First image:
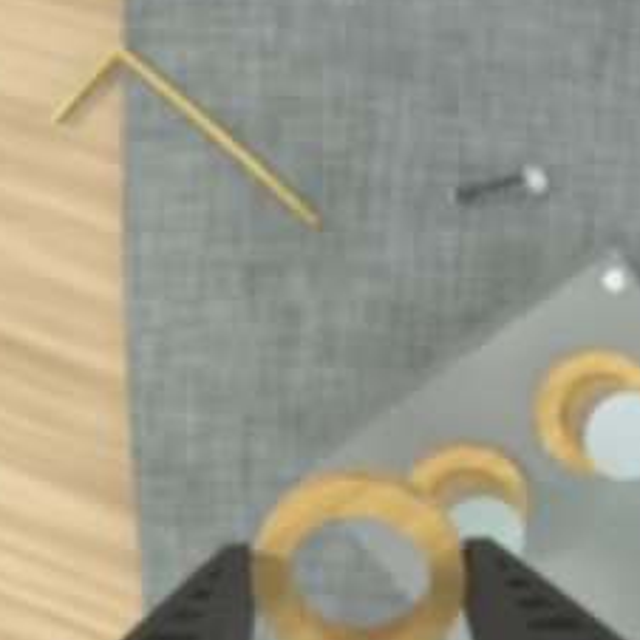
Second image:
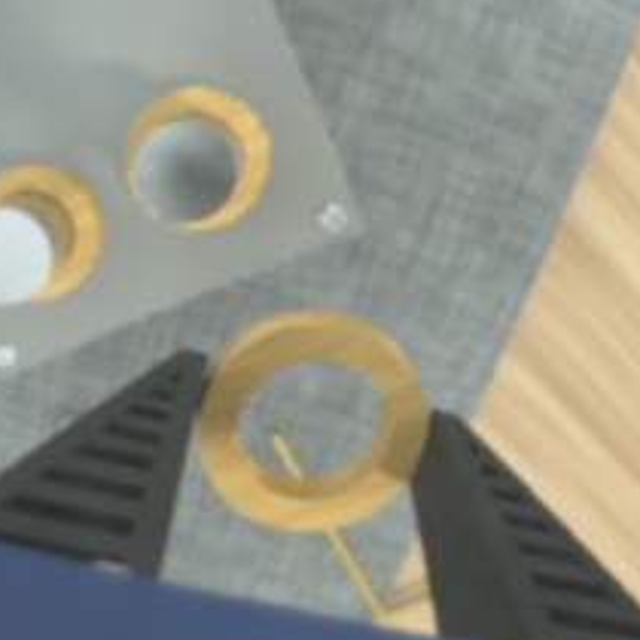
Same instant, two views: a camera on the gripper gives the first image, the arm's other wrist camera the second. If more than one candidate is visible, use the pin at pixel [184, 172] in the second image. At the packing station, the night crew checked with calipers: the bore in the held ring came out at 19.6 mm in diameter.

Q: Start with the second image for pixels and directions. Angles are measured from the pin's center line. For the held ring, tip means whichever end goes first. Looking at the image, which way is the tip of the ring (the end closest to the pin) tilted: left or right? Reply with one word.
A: left

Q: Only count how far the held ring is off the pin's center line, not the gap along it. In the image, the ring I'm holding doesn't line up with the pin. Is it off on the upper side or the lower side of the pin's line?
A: lower

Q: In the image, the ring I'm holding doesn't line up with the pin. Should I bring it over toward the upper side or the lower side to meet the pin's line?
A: upper

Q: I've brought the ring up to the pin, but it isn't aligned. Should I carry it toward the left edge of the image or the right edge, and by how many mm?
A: The left edge, 21.3 mm
